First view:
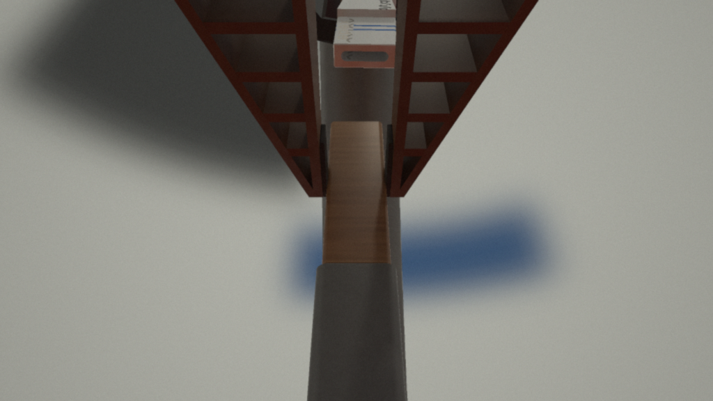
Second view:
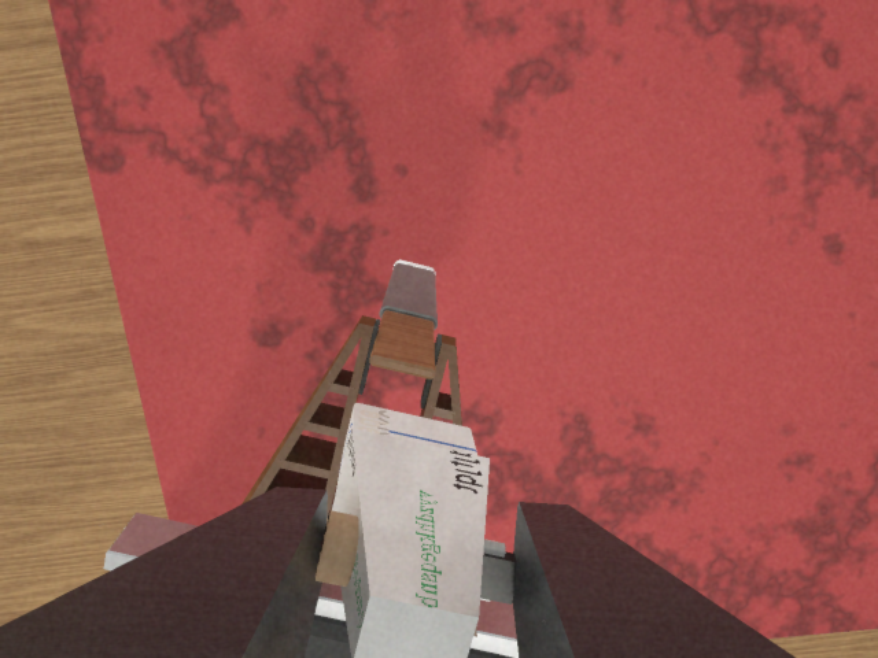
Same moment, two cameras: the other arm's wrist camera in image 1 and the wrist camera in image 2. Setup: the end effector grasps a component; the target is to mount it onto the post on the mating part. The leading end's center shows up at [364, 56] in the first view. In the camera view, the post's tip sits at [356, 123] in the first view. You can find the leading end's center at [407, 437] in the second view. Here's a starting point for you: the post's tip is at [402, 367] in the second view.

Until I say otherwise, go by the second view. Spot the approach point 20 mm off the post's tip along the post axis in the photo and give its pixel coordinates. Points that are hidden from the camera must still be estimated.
[399, 393]
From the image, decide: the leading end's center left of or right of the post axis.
right
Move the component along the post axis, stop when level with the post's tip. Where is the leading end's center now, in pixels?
[412, 381]
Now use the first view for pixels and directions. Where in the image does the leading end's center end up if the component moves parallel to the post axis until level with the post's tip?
[366, 116]
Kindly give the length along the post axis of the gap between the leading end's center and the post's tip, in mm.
36.6 mm
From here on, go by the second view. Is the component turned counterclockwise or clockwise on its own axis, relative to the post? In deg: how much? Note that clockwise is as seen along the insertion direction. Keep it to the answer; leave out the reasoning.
0°
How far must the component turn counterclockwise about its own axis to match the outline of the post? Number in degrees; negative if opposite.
0
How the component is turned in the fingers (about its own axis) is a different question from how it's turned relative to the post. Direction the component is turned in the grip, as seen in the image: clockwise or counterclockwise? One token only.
clockwise
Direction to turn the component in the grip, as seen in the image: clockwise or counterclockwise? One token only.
counterclockwise
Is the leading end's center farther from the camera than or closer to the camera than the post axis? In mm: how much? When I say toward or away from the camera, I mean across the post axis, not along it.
farther, 3.0 mm
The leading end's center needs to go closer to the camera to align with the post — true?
yes
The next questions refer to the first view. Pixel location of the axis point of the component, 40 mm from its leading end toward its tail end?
[367, 8]
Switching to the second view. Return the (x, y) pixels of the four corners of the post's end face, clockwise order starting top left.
[373, 358], [432, 372], [431, 377], [372, 363]
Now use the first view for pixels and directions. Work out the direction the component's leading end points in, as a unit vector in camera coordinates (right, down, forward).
[-0.04, 0.68, -0.73]
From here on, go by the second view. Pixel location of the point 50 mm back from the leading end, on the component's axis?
[413, 587]
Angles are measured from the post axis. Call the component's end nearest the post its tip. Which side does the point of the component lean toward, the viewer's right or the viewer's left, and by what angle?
The viewer's left, 2°
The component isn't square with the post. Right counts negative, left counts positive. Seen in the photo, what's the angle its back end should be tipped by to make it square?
2°
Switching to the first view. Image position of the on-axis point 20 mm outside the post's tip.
[356, 88]
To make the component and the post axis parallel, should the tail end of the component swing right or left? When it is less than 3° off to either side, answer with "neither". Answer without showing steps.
neither
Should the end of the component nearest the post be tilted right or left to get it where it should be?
right
